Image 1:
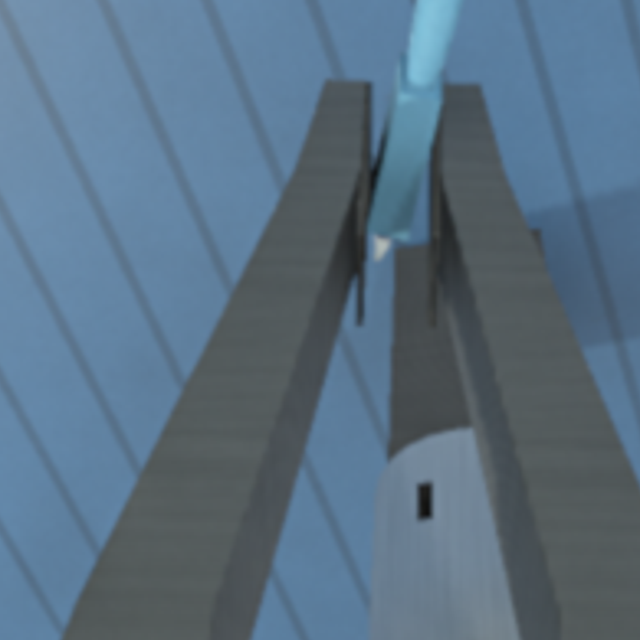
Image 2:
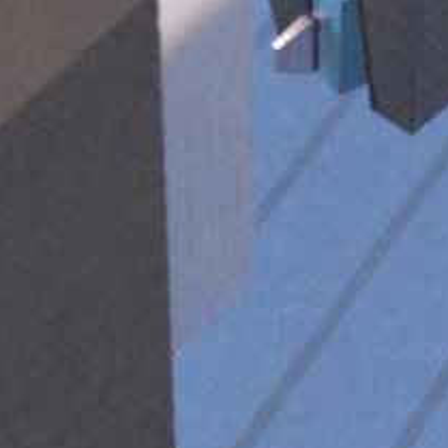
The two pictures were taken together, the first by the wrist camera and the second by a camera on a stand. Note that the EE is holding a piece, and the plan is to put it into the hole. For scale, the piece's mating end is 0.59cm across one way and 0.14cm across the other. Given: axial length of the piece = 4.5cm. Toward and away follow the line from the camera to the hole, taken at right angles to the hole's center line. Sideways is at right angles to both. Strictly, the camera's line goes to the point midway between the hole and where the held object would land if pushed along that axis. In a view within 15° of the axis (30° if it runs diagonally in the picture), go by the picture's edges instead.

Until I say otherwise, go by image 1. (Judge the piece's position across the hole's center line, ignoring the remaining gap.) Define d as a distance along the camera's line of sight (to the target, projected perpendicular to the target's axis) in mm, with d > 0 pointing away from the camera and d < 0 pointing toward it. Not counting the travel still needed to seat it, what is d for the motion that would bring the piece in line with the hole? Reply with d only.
-9

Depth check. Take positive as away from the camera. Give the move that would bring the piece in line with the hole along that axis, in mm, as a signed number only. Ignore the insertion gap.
-9

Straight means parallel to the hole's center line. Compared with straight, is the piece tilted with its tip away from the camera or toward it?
It's tilted with its tip away from the camera.

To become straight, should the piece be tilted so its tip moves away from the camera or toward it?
It should be tilted so its tip moves toward the camera.

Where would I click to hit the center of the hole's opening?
(425, 500)

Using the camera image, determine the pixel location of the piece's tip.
(377, 253)

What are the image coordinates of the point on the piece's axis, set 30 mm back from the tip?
(437, 7)

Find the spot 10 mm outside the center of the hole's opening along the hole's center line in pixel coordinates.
(410, 433)

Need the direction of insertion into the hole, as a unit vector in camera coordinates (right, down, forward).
[0.17, 0.87, 0.46]

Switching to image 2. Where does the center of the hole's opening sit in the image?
(90, 154)

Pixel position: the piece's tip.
(275, 58)

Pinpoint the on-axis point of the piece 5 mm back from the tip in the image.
(320, 39)

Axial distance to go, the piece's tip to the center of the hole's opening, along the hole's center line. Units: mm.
28 mm

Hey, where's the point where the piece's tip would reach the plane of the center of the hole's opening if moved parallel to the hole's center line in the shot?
(88, 233)

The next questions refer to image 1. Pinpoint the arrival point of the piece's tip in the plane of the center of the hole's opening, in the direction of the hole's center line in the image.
(419, 448)

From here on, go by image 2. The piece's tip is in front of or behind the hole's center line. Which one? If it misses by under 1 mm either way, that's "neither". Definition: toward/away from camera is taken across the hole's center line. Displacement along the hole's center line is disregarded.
behind

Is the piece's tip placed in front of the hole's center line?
no
